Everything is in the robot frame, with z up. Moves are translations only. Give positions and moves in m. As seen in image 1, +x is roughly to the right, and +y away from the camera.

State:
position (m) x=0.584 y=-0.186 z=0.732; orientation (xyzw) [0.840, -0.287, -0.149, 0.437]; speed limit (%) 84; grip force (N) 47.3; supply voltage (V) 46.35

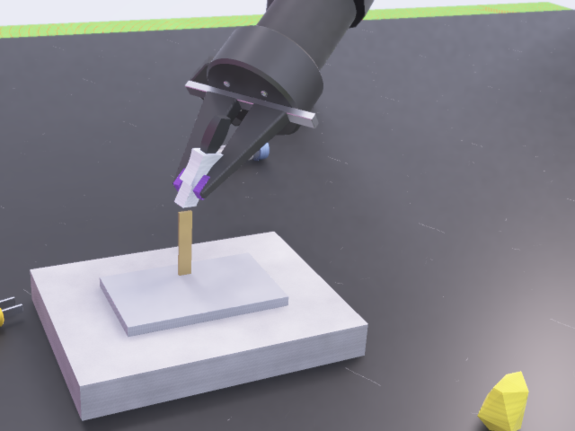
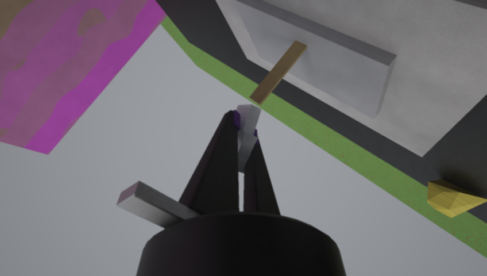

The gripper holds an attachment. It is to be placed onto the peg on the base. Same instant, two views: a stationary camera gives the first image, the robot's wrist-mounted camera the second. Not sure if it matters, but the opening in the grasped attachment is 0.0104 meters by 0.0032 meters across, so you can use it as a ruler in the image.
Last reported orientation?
[0.840, -0.287, -0.149, 0.437]
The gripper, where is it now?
x=0.584 y=-0.186 z=0.732
